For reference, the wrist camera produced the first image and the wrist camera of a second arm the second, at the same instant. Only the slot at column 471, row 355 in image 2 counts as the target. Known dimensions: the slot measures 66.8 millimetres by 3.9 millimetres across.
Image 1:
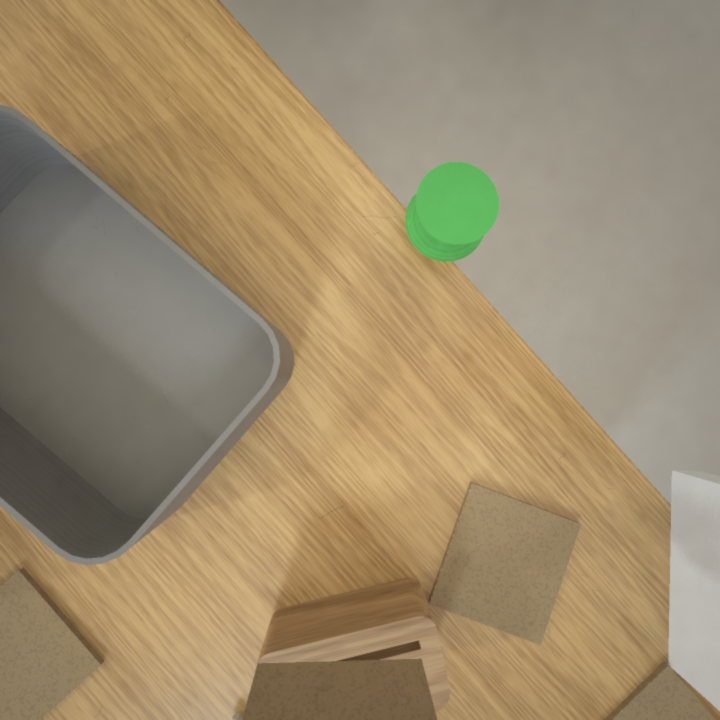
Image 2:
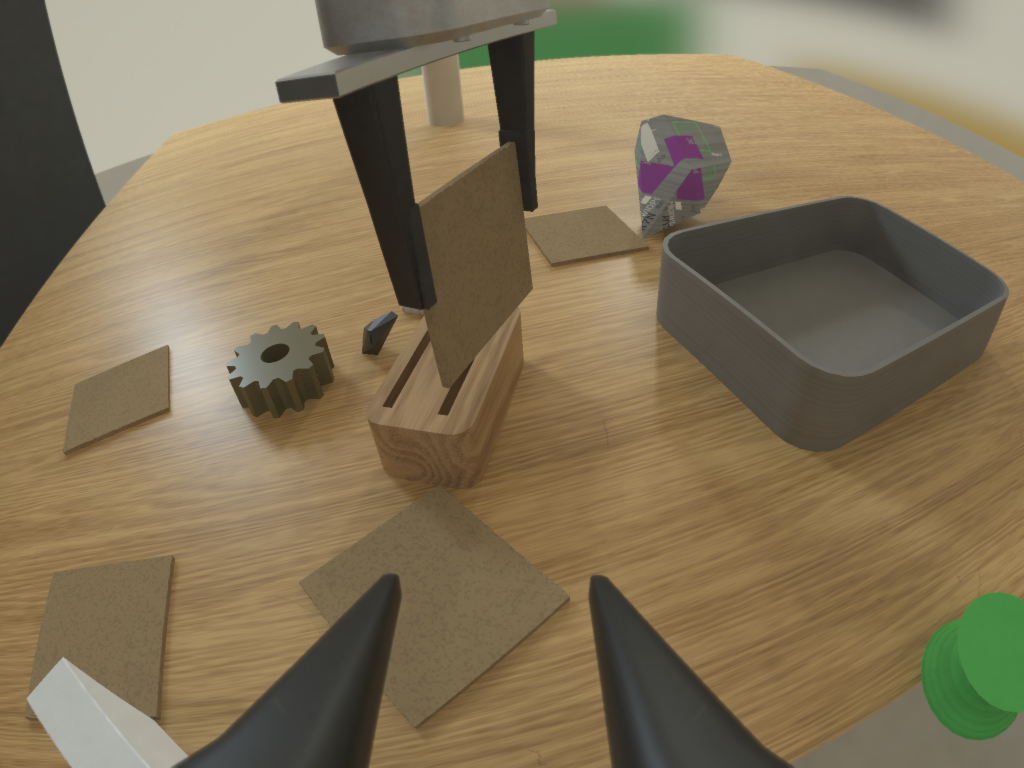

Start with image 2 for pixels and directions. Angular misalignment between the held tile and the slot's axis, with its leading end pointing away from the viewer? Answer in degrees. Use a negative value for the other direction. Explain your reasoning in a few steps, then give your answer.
If it were straight, the held tile would be seen about 54° from end-on
It's seen about 56° from end-on
Its back end leans 56 - 54 = 2° away from the viewer, so its leading end points toward the viewer
Answer: -2
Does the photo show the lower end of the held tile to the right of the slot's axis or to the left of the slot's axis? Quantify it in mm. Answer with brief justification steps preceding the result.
Leading end at (492, 333), slot at (471, 355)
Gap along the axis ≈ 11.7 mm
Pushed straight in, it lands at (494, 358)
Its miss has a component of 23.4 px to the right
Scale that way ≈ 2.61 px/mm
Offset = 23.4 / 2.61 = 9.0 mm
Answer: 9.0 mm right
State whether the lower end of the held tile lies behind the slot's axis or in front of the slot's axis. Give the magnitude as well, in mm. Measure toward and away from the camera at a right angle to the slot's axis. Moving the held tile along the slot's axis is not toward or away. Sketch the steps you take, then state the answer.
Image 2: leading end at (492, 333), slot at (471, 355)
Image 1: leading end at (340, 663), slot at (345, 663)
Let g be the gap along the axis, d the offset away from image 2's camera, and s the offset to the right in image 2
s ≈ 9.0 mm
In image 2 it looks 7.2 mm out along the axis: 0.79 g + 0.61 d - 0.02 s = 7.2
In image 1 it looks -2.1 mm across the axis (right is positive): -0.84 d - 0.54 s = -2.1
Solving: g = 11.9 mm, d = -3.3 mm
Answer: 3.3 mm in front
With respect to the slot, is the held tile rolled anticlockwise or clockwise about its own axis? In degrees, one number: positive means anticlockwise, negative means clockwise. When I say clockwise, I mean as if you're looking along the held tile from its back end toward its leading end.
-13
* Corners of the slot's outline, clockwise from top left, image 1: (268, 677), (419, 640), (421, 649), (270, 687)
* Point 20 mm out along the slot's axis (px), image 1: (345, 707)
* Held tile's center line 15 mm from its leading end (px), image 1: (340, 701)
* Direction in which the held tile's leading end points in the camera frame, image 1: [-0.05, -0.01, 1.00]
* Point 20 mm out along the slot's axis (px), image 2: (465, 312)
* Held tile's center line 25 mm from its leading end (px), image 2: (482, 274)
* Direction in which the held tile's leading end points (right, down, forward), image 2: [0.12, 0.76, 0.64]
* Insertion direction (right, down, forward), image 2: [0.07, 0.76, 0.65]
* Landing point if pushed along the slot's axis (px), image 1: (340, 641)
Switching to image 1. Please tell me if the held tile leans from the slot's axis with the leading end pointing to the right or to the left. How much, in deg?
1° left
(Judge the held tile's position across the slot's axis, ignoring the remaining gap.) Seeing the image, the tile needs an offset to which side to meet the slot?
The right
